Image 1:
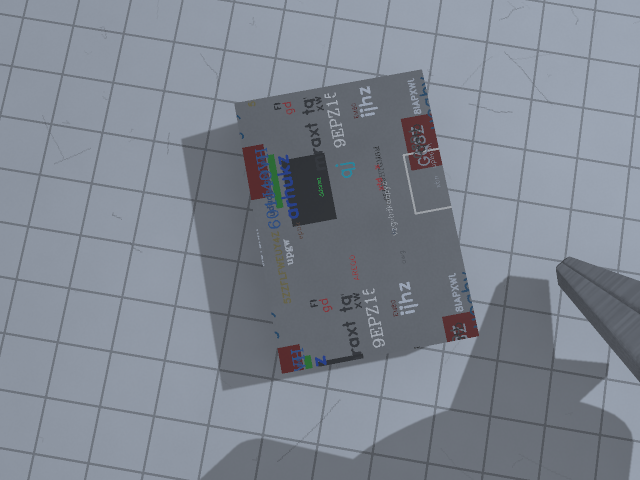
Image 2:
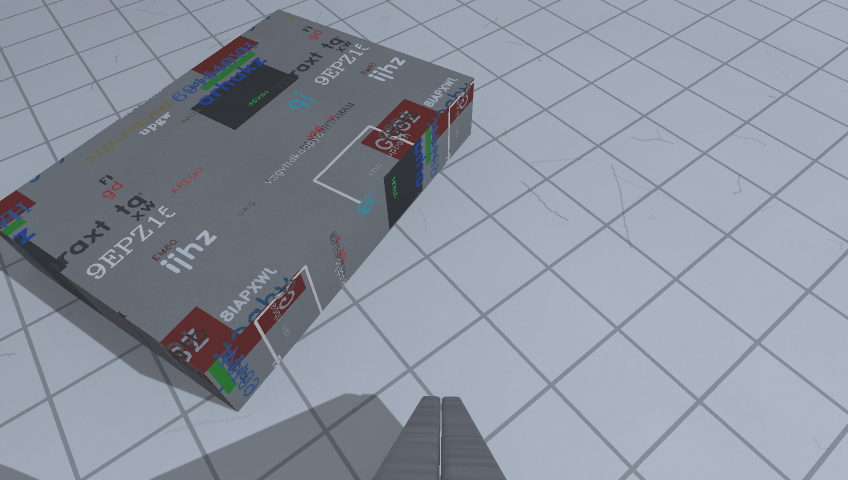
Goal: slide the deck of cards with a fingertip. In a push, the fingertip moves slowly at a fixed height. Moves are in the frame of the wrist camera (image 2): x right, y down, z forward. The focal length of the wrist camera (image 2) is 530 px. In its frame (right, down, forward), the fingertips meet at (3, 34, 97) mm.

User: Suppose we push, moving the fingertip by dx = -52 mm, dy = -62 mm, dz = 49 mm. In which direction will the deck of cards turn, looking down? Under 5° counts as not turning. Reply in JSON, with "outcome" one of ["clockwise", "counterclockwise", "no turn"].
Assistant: {"outcome": "no turn"}

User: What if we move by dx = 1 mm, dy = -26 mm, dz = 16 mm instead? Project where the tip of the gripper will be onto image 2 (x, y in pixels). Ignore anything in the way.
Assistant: (442, 278)
